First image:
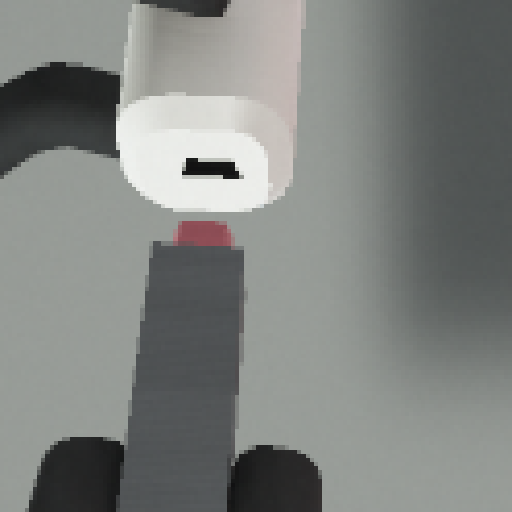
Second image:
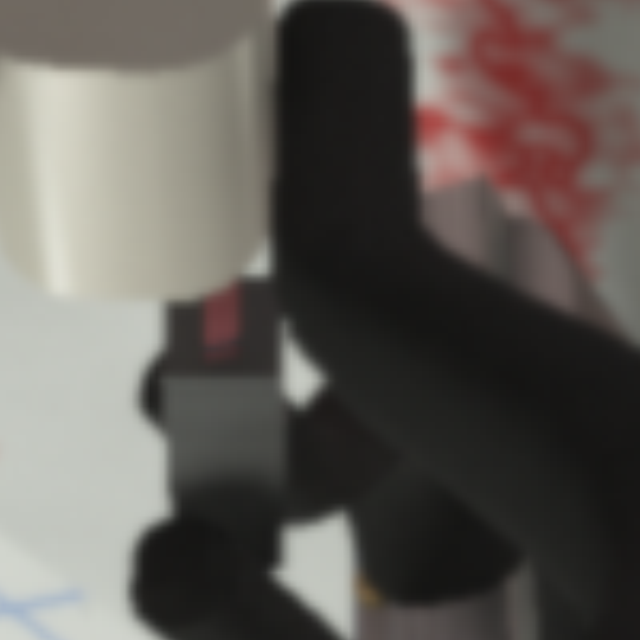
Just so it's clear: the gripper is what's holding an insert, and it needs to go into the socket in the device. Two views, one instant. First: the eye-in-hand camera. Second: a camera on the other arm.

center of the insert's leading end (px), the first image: [203, 227]
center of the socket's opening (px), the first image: [210, 168]
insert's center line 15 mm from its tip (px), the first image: [189, 374]
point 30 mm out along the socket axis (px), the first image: [183, 452]
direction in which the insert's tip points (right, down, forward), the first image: [0.05, -0.90, 0.44]
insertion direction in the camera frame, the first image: [0.05, -0.90, 0.44]
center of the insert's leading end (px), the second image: [221, 285]
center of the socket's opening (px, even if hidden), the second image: [148, 193]
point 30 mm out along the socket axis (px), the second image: [168, 452]
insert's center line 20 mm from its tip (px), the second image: [227, 447]
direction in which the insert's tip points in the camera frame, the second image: [0.02, -0.62, -0.78]
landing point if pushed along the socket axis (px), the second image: [217, 190]
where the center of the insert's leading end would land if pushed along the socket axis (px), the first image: [212, 139]
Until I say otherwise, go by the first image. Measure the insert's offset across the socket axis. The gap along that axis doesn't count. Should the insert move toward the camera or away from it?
away
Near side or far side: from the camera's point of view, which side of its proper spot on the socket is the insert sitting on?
Near side
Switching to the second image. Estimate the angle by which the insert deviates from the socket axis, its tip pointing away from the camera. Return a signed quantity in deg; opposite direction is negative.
0
